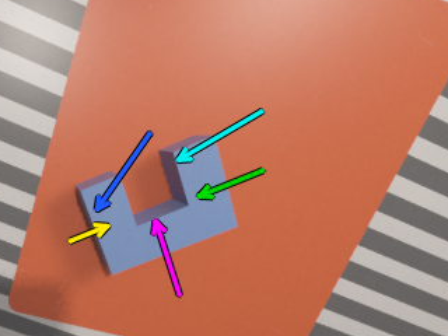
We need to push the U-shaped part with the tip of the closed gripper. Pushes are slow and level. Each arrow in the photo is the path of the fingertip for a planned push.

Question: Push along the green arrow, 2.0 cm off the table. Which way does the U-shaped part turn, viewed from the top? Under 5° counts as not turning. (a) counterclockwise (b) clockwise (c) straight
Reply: c
